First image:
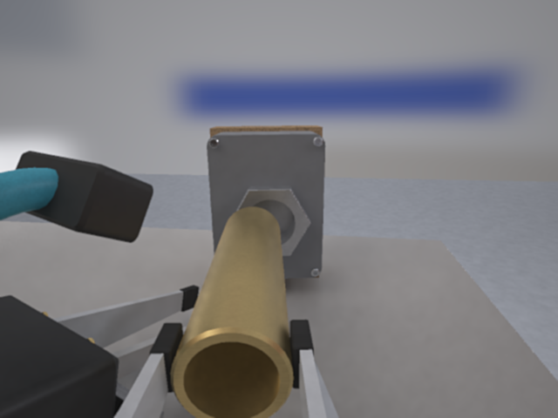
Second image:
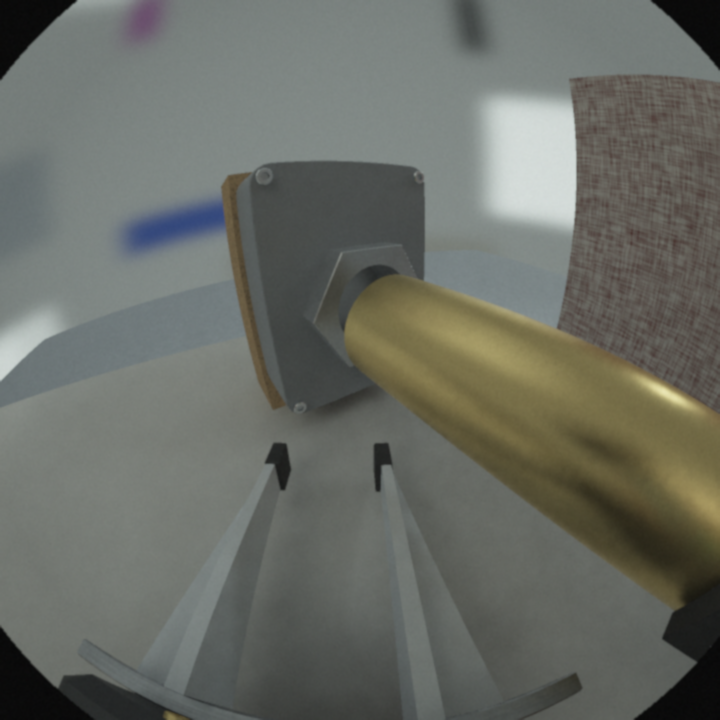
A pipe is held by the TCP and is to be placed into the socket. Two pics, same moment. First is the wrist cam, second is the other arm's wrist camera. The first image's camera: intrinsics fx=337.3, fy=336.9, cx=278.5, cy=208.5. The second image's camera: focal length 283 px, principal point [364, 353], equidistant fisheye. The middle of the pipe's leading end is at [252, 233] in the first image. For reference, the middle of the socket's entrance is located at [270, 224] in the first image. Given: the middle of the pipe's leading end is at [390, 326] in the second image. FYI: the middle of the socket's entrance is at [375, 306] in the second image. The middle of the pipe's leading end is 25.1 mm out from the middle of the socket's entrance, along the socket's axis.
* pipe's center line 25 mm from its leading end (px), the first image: [250, 248]
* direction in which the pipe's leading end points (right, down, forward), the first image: [-0.03, -0.28, 0.96]
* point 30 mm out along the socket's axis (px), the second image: [424, 329]
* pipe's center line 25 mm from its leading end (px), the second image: [445, 356]
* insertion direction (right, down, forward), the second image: [-0.54, -0.39, 0.74]
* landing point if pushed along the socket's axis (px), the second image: [352, 307]
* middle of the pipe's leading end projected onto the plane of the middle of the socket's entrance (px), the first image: [254, 221]
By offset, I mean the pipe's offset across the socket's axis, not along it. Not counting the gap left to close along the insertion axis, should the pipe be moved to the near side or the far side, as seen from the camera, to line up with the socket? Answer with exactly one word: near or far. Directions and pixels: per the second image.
far
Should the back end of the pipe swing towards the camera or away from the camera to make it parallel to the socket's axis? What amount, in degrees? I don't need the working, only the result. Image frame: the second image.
0°
